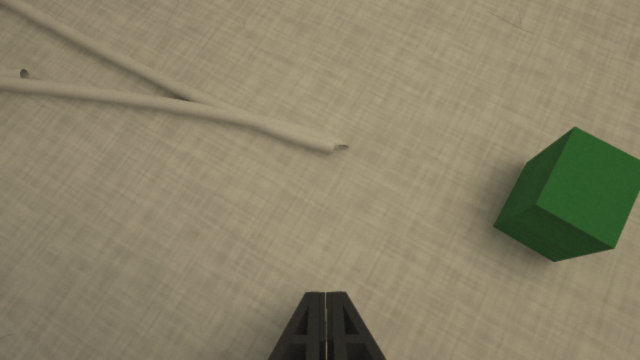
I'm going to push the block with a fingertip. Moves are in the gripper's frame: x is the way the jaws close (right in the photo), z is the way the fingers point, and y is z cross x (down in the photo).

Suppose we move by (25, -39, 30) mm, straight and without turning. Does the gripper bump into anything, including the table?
No.

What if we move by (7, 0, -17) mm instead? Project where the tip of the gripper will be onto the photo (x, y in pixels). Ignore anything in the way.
(353, 349)
